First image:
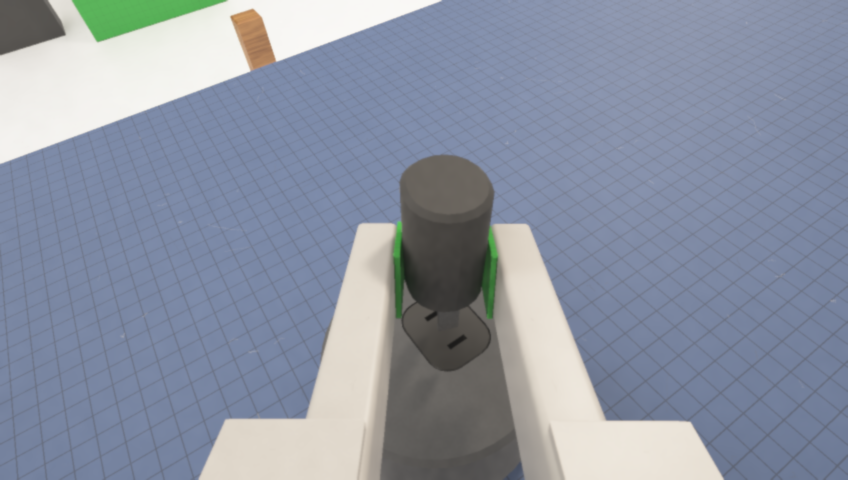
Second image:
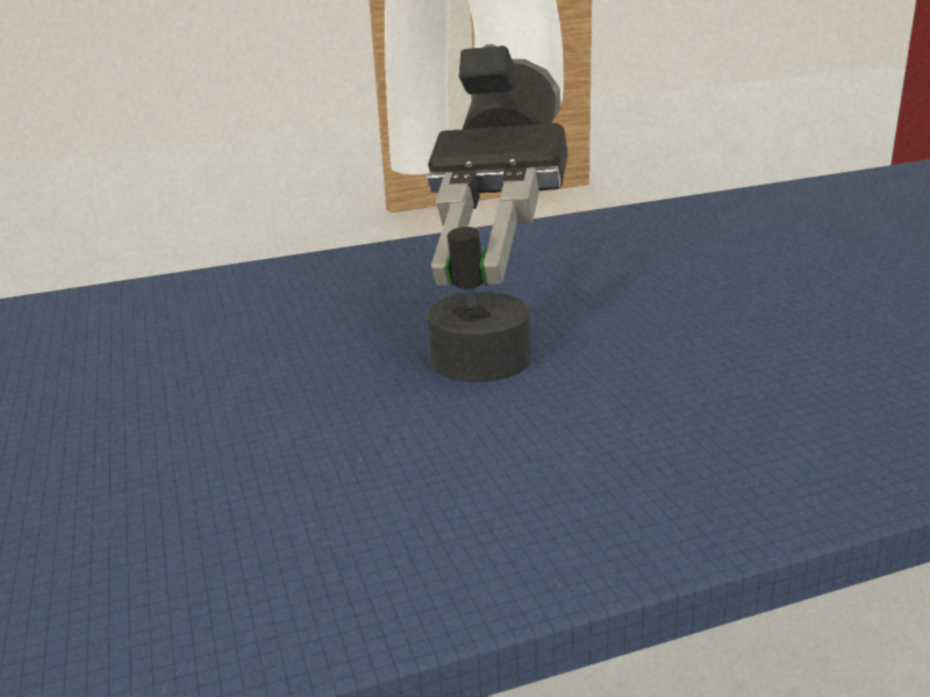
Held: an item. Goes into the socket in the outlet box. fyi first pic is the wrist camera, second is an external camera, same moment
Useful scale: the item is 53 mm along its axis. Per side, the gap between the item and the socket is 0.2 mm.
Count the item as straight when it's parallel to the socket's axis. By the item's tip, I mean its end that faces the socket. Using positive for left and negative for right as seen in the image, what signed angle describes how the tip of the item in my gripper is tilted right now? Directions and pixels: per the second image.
-5°
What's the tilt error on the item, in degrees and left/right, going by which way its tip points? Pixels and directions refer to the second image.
5° right
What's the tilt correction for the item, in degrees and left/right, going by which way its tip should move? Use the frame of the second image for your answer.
5° left
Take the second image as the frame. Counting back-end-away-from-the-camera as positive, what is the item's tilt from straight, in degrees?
-2 degrees
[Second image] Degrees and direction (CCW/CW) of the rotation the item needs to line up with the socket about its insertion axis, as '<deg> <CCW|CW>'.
18 CCW
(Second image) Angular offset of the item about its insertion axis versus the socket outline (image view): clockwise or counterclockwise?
clockwise
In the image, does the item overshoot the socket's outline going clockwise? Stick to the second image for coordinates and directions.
Yes.
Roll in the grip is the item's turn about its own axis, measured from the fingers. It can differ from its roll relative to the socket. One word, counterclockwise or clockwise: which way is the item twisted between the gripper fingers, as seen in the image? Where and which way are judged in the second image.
counterclockwise
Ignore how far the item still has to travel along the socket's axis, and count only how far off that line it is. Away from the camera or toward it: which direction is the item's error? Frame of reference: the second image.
Toward the camera.
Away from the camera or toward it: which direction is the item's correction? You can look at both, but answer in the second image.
Away from the camera.
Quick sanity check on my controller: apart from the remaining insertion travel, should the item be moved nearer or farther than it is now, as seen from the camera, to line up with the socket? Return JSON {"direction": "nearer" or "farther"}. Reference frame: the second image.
{"direction": "farther"}
